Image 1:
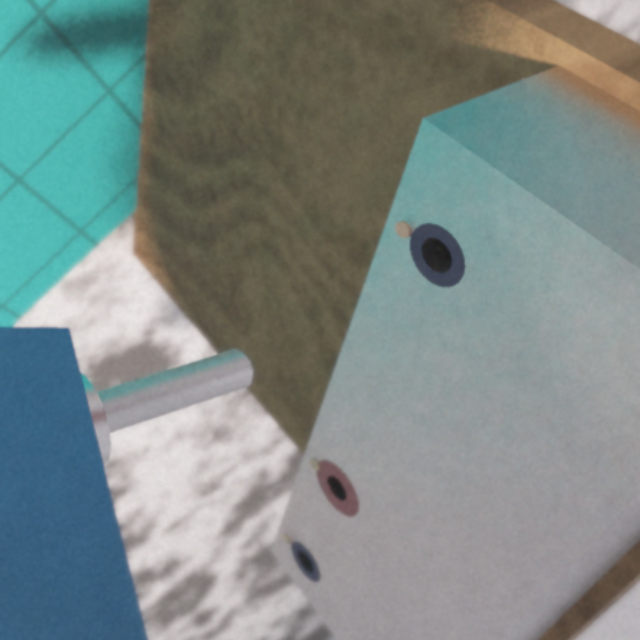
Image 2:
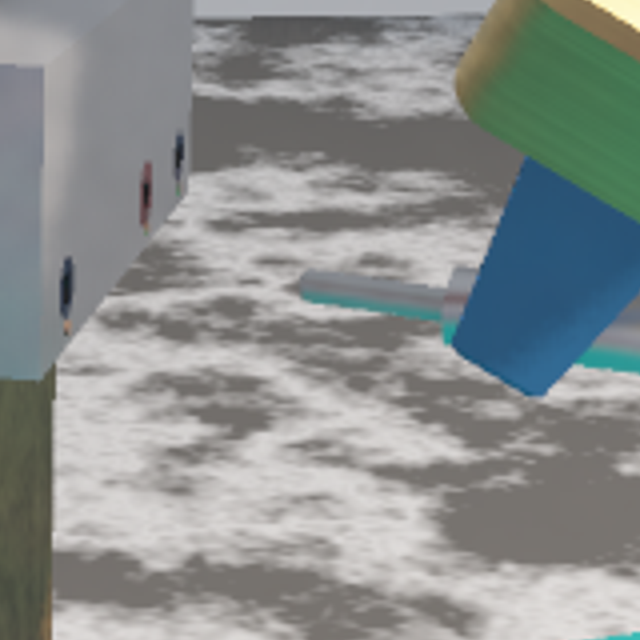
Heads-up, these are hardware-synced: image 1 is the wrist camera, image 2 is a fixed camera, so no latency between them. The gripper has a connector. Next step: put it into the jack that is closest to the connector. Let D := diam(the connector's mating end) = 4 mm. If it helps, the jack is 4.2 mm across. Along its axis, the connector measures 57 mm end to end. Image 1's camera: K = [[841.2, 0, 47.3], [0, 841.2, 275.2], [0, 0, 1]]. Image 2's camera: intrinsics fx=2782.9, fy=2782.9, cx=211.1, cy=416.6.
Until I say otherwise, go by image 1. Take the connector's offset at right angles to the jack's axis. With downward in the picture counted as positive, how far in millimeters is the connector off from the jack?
+2.2 mm
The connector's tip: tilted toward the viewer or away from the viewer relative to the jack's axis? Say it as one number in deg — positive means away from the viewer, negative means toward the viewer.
+6.8
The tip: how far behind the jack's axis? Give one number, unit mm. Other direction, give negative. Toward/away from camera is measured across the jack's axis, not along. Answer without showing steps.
-1.2
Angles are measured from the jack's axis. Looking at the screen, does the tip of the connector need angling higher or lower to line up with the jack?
Higher
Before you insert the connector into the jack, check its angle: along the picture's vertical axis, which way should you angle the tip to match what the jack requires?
Up
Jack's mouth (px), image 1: (436, 255)
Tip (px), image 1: (244, 366)
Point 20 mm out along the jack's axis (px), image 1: (292, 320)
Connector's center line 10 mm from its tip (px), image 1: (159, 394)
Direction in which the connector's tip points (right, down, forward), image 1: [0.90, -0.22, 0.39]
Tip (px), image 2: (301, 284)
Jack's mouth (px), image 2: (66, 287)
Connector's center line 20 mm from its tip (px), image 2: (468, 308)
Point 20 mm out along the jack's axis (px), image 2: (233, 300)
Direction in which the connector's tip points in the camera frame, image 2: [-0.95, -0.15, 0.28]
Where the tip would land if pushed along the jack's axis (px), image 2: (67, 267)
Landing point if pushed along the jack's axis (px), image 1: (453, 269)
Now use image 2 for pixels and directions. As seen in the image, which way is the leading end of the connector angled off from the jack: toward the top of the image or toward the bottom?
top
